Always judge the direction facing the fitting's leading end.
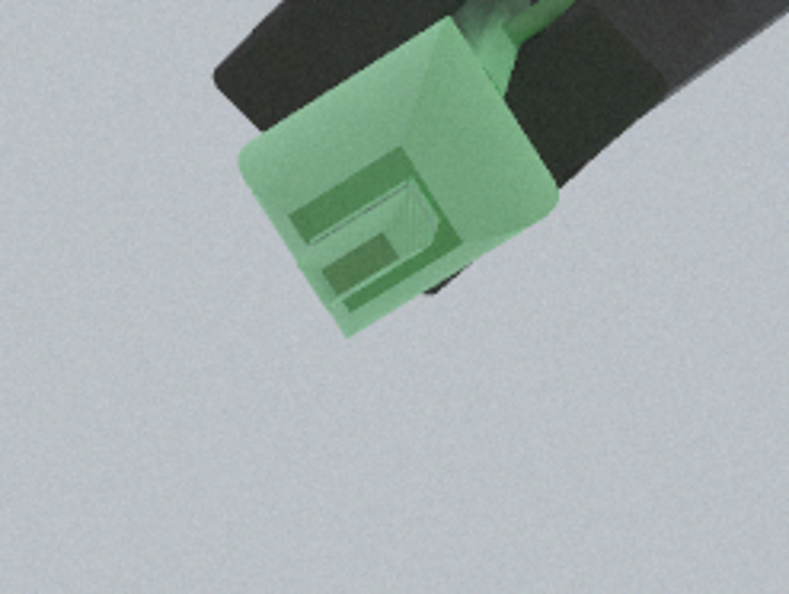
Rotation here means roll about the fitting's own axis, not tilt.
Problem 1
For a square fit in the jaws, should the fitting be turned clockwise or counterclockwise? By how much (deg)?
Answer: counterclockwise, 12°
